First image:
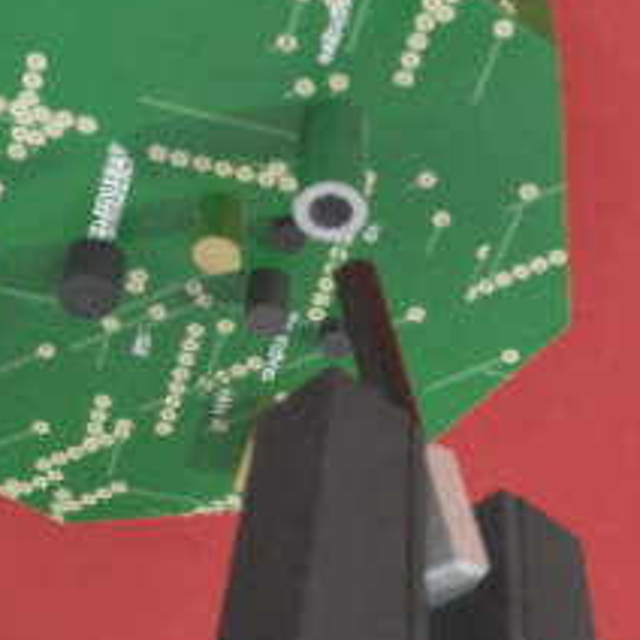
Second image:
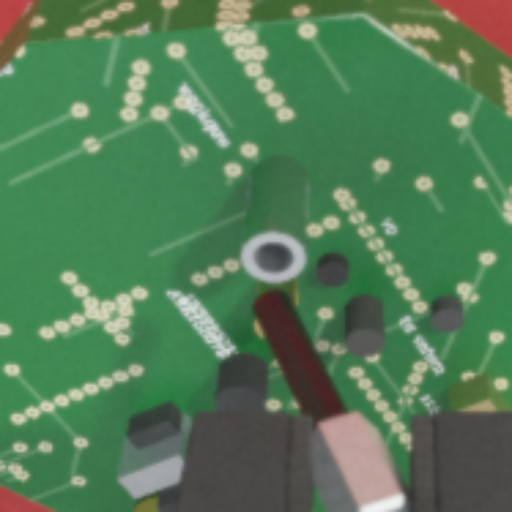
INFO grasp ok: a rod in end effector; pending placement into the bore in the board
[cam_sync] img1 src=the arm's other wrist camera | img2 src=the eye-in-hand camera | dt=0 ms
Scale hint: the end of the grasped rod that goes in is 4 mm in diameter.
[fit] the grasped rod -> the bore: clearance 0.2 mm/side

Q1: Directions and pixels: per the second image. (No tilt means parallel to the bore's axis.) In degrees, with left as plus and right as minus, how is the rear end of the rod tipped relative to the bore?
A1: -22°

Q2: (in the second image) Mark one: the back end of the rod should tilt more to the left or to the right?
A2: left

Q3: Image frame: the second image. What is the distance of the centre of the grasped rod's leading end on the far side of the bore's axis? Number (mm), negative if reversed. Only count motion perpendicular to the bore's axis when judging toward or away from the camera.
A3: -2.9

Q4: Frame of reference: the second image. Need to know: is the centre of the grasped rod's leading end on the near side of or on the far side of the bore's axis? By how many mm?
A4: Near side, 2.9 mm

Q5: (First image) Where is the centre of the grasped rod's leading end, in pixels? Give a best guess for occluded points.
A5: (353, 272)

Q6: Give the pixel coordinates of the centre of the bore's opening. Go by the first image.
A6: (330, 211)

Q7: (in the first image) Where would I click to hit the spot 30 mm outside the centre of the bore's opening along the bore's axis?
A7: (322, 451)

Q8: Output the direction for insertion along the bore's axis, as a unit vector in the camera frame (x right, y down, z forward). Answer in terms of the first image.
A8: [-0.03, -0.57, 0.82]

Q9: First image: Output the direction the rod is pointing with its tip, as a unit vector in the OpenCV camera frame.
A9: [-0.26, -0.76, 0.60]

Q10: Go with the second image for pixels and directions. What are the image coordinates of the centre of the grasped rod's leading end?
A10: (271, 304)

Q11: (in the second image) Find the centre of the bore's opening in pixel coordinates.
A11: (273, 257)

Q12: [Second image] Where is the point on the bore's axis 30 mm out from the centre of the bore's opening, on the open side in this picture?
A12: (257, 474)

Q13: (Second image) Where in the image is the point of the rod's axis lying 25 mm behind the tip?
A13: (363, 490)

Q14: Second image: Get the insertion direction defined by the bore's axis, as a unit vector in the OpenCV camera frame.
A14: [0.00, -0.56, 0.83]

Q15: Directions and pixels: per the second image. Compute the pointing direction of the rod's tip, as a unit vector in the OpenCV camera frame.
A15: [-0.37, -0.54, 0.76]

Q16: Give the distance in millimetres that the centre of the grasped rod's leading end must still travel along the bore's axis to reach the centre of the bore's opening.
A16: 10.6 mm

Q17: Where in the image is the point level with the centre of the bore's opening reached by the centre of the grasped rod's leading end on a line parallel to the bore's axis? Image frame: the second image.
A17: (276, 237)

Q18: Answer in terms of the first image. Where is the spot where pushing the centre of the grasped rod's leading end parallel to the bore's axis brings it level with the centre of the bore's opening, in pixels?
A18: (354, 197)
